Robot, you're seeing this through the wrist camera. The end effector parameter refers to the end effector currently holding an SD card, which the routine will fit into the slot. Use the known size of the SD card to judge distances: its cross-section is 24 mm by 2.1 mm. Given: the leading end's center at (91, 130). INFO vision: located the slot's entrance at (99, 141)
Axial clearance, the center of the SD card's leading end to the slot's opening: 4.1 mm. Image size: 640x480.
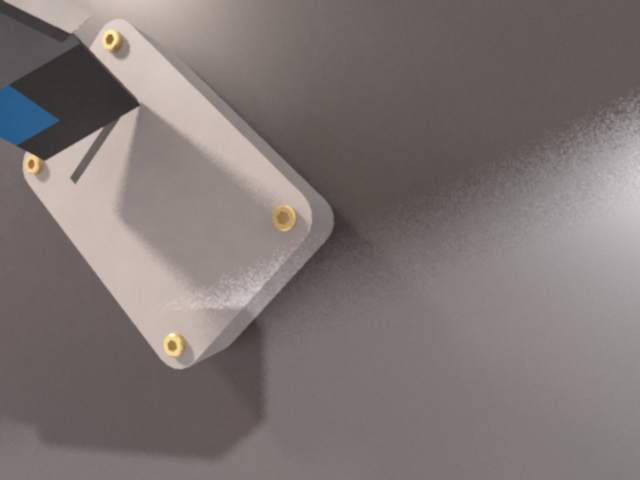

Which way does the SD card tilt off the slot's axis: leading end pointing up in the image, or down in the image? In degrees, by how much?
down, 16.6 degrees
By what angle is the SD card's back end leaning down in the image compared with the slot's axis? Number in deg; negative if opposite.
-16.6
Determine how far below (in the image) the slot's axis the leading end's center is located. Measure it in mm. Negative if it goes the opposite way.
-2.0
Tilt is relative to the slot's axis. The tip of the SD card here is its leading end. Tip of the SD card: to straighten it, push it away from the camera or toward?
Toward
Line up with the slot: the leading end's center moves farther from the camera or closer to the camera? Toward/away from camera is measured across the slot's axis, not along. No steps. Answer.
farther
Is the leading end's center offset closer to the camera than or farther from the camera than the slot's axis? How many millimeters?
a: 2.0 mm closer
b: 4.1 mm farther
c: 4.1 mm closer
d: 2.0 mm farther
a
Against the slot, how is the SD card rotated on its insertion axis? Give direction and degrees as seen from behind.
Clockwise 13.0°
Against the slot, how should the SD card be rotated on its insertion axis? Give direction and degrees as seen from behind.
Anticlockwise 13.0°
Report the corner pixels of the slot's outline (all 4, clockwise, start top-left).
(124, 95), (130, 102), (75, 184), (69, 177)
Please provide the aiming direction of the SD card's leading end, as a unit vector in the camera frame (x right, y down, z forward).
[0.12, 0.23, 0.96]
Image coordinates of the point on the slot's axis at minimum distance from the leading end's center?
(83, 137)
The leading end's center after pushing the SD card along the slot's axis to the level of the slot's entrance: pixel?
(107, 134)
